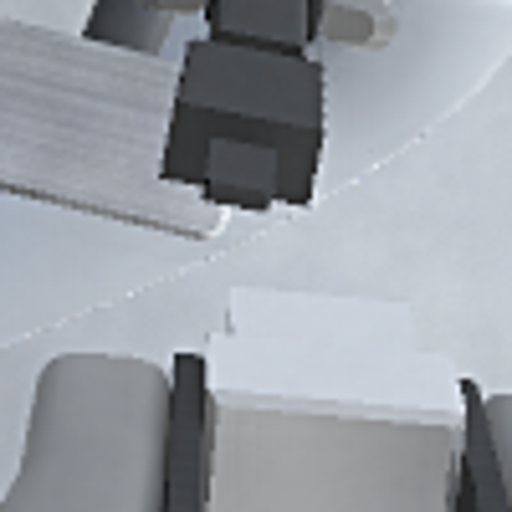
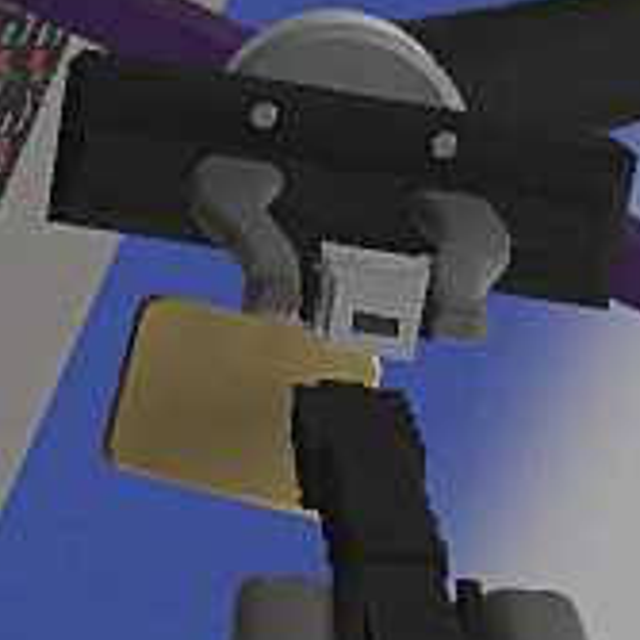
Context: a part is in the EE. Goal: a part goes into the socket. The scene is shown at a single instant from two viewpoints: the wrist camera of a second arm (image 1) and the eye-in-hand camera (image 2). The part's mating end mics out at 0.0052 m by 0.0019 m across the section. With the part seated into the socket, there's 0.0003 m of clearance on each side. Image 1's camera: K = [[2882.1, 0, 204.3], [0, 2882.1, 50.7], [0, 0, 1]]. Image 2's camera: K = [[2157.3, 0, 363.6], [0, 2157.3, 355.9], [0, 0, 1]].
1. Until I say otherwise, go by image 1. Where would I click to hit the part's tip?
(236, 196)

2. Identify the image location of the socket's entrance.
(313, 354)

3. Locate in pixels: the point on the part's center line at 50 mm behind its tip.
(253, 59)

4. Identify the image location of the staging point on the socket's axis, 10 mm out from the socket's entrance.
(309, 308)

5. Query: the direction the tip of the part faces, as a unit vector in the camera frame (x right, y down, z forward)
[-0.04, 0.20, -0.98]

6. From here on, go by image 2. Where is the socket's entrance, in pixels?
(374, 324)

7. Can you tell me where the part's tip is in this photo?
(339, 387)

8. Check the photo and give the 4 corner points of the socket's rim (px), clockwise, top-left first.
(353, 311), (398, 318), (395, 337), (350, 330)

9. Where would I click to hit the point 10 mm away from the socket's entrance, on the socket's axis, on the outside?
(378, 341)

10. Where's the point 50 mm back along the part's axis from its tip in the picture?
(373, 512)

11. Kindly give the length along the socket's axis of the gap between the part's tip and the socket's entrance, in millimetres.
30.1 mm

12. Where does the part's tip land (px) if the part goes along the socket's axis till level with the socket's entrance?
(333, 333)

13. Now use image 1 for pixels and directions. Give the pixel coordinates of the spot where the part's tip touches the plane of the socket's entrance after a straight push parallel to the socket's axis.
(238, 317)

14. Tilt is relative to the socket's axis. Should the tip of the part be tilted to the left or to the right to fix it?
The tip should be tilted to the right.

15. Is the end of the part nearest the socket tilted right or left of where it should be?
left

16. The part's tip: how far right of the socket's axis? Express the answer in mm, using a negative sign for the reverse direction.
-4.7

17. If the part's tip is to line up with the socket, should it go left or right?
Right

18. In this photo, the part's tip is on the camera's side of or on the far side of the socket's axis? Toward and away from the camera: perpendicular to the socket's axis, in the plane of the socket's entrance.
Camera's side

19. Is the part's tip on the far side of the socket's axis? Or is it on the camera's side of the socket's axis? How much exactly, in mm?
Camera's side, 2.7 mm

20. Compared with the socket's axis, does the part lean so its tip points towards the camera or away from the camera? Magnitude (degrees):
Towards, 1°

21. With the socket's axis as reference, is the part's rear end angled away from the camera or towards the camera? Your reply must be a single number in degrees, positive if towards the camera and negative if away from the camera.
-1

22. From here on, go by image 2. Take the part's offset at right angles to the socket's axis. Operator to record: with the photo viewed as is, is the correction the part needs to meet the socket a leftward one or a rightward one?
Rightward

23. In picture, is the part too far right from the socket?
No
